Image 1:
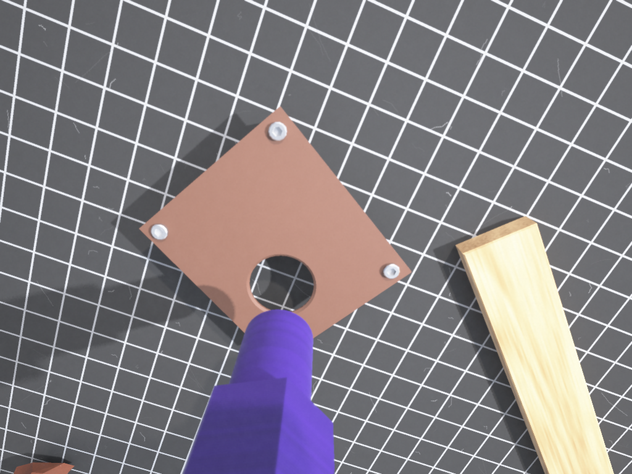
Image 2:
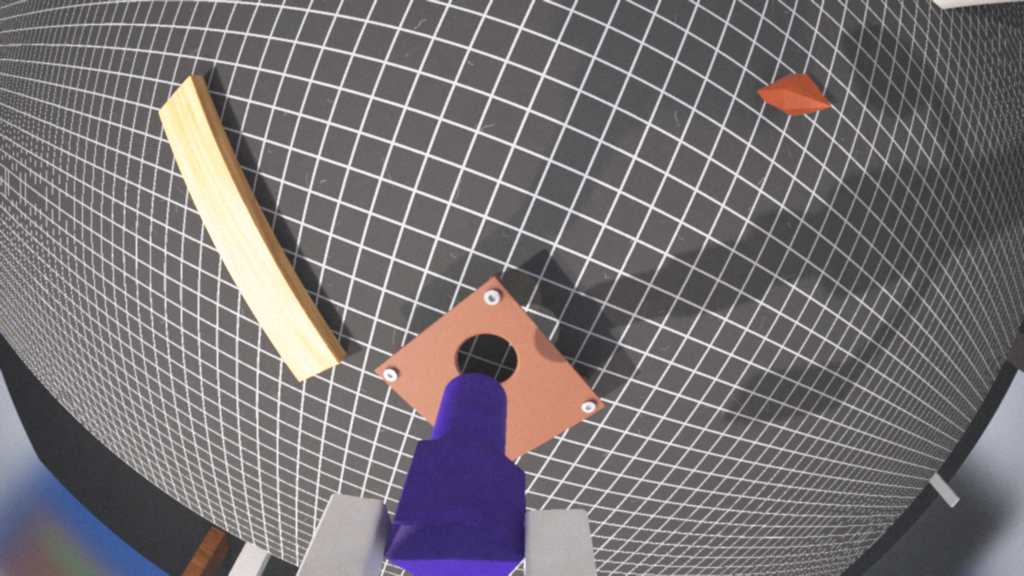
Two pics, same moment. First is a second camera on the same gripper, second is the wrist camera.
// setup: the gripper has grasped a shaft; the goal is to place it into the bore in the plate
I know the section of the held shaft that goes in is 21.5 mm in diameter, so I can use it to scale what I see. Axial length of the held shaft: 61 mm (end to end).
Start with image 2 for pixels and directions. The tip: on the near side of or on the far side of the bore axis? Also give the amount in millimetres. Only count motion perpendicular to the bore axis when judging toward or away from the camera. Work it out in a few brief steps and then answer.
Image 2: tip at (475, 399), bore at (487, 361)
Image 1: tip at (278, 339), bore at (281, 286)
Let g be the gap along the axis, d the offset away from image 2's camera, and s the offset to the right in image 2
s ≈ -2.4 mm
In image 2 it looks 13.2 mm out along the axis: 0.51 g + 0.86 d + 0.01 s = 13.2
In image 1 it looks 16.3 mm out along the axis: 0.48 g - 0.88 d + 0.05 s = 16.3
Solving: g = 29.9 mm, d = -2.4 mm
So: near side, 2.4 mm
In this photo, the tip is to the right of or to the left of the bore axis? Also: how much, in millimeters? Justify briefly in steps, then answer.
Tip at (475, 399), bore at (487, 361)
Gap along the axis ≈ 29.9 mm
Pushed straight in, it lands at (482, 355)
Its miss has a component of 6.0 px left
Scale that way ≈ 2.5 px/mm
Offset = 6.0 / 2.5 = 2.4 mm
So: left, 2.4 mm
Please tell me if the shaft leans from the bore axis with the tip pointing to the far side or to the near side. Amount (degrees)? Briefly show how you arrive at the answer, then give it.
Tip at (475, 399)
50 mm back along its center line: (456, 522)
If it were straight, that would be at (456, 522)
The difference has a component of 0.0 px to the far side
At about 2.35 px/mm, that's 0.0 / 2.35 = 0.0 mm
Its back end leans asin(0.0 / 50) = 0° that way
So: 0°
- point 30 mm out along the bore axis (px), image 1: (272, 331)
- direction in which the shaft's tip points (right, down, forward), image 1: [0.02, -0.36, 0.93]
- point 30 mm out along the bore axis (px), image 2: (481, 406)
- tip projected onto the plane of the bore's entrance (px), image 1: (286, 292)
